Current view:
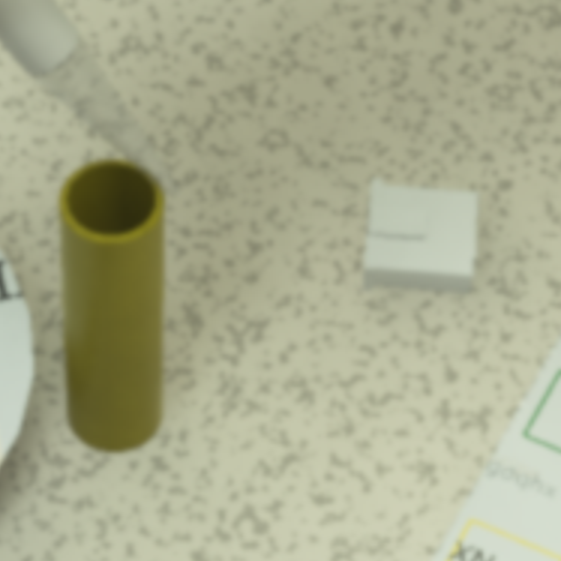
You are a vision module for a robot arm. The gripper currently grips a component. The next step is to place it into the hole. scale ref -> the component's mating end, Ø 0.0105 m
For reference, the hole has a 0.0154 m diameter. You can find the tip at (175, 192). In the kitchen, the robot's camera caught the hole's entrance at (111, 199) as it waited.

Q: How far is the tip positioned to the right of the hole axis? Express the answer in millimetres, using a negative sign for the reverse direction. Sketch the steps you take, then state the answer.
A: Tip at (175, 192), hole at (111, 199)
Gap along the axis ≈ 3.0 mm
Pushed straight in, it lands at (175, 203)
Its miss has a component of 63.4 px to the right
Scale that way ≈ 5.89 px/mm
Offset = 63.4 / 5.89 = 10.8 mm
Answer: 10.8

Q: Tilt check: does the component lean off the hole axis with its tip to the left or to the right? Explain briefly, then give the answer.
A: Tip at (175, 192)
30 mm back along its center line: (74, 76)
If it were straight, that would be at (176, 79)
The difference has a component of 102.1 px to the left
At about 6.13 px/mm, that's 102.1 / 6.13 = 16.7 mm
Its back end leans asin(16.7 / 30) = 34° that way, so its tip points to the right
Answer: Right

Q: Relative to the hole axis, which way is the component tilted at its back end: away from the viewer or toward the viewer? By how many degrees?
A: 13 degrees away
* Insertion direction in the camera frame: [0.04, 0.53, 0.85]
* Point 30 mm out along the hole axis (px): (109, 87)
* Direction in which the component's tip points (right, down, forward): [0.58, 0.58, 0.57]
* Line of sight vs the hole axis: 37 degrees
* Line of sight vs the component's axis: 57 degrees
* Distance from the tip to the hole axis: 10.8 mm
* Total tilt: 36 degrees
